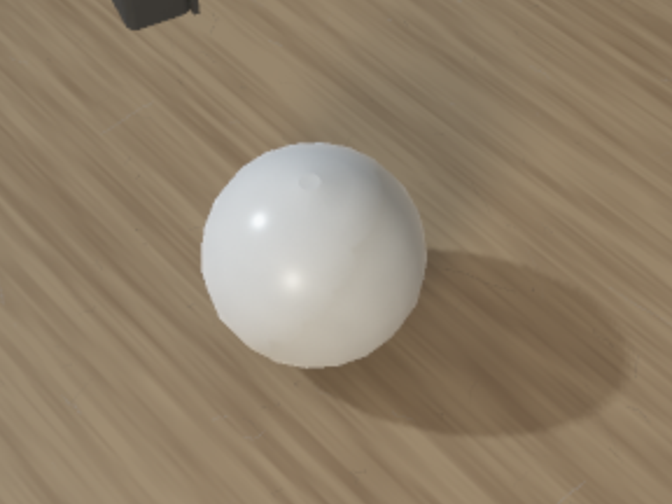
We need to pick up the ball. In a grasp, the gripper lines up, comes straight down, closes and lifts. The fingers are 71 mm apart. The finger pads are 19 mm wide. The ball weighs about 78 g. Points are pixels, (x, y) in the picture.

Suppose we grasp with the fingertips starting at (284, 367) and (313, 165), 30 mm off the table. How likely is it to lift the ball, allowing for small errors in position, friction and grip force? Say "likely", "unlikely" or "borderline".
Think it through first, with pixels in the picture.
Way in: clear.
The fingers overlap it by 33 mm from their tips.
Width at the pads: 62 mm
Once gripped, the pads press on it head-on.
Weight: about 78 g
Center of mass: (314, 255), 4 mm horizontally from the middle of where it's gripped
The pads can hold that.
Answer: likely
